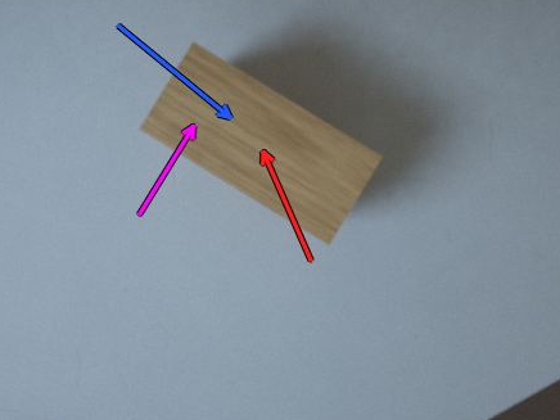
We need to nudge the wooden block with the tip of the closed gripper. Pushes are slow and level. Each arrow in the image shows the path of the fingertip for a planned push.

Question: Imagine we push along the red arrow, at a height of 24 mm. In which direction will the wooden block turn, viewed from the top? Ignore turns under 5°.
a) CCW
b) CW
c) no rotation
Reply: a
